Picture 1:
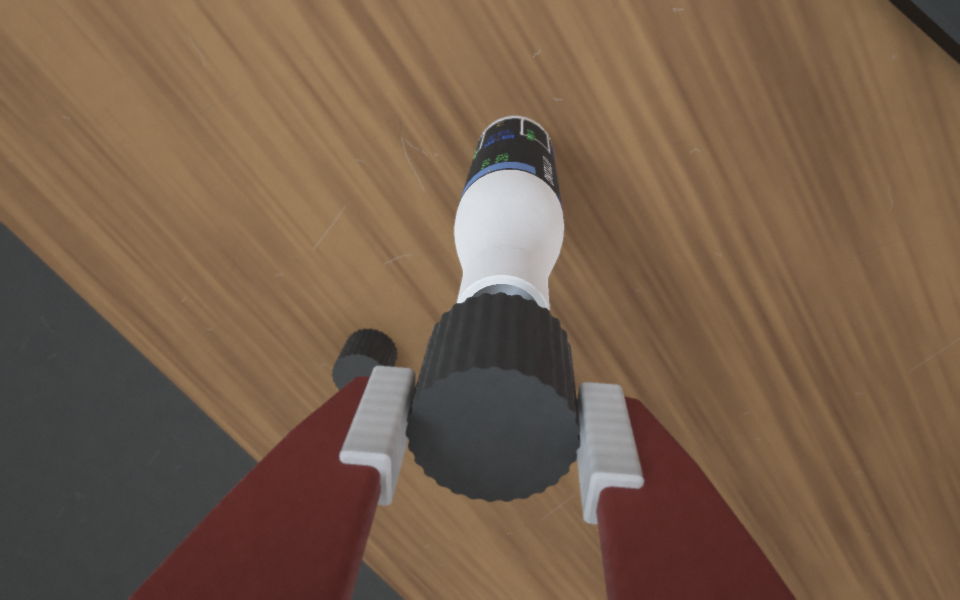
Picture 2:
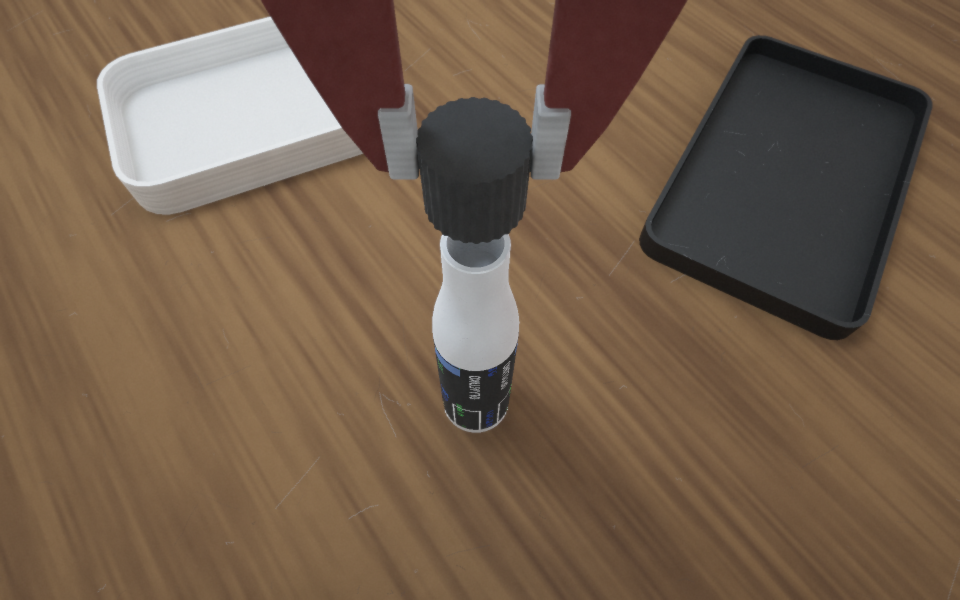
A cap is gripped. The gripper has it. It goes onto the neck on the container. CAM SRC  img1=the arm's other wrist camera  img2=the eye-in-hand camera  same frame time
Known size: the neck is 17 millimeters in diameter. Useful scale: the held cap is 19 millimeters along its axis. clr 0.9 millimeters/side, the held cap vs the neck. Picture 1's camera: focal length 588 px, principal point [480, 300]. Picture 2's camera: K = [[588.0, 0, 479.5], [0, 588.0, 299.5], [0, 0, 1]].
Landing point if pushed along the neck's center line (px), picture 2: [475, 238]
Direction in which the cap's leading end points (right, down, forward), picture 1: [0.07, -0.47, 0.88]
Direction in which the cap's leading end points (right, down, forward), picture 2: [0.00, 0.48, 0.88]

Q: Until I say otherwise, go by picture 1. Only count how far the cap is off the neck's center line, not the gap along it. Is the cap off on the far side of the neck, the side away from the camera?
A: No

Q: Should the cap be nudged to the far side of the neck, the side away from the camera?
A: Yes
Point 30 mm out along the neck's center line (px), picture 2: [475, 155]

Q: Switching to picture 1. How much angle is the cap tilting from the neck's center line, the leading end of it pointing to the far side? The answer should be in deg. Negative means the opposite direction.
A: 0.0
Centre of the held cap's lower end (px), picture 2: [475, 201]
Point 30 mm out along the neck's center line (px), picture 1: [493, 431]
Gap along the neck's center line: 0.014 m
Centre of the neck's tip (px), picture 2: [475, 243]
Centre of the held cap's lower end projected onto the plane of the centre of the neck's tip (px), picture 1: [502, 311]
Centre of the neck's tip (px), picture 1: [502, 318]
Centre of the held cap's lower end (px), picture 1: [499, 355]
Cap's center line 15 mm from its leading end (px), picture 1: [493, 417]

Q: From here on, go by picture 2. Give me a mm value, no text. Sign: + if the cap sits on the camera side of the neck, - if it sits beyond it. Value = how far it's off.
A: -1

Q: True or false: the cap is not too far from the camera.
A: False
